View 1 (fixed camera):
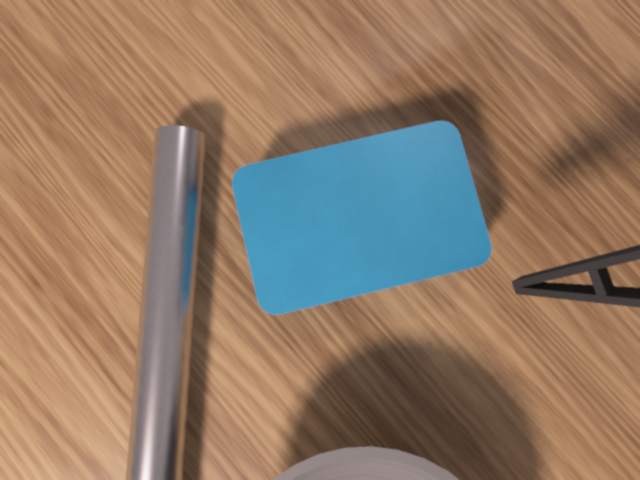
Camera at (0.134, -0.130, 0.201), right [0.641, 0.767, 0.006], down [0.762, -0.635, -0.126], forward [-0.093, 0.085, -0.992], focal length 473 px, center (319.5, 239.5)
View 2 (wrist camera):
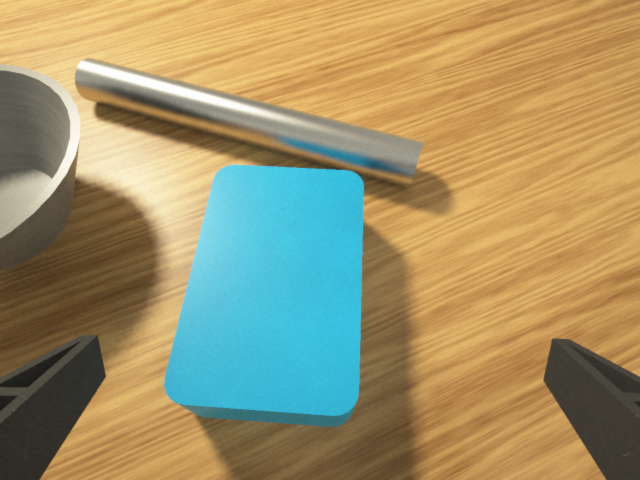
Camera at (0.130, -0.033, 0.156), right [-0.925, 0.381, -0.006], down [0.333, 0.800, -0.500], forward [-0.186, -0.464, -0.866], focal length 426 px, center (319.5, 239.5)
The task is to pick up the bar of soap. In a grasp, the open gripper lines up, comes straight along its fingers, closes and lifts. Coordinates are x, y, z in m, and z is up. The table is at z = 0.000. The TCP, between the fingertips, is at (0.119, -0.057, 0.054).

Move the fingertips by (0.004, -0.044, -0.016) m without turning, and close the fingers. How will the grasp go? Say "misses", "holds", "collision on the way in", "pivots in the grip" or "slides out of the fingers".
misses

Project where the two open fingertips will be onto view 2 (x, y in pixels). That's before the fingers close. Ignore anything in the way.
(92, 245) and (427, 246)

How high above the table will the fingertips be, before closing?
0.038 m

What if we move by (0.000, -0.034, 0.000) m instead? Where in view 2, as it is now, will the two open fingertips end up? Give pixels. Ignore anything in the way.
(84, 243) and (470, 245)

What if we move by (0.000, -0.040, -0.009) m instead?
(96, 242) and (450, 244)

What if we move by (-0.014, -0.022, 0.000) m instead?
(141, 261) and (536, 263)

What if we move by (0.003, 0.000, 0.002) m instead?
(87, 358) and (542, 362)

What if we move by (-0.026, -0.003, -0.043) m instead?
(234, 351) and (547, 353)
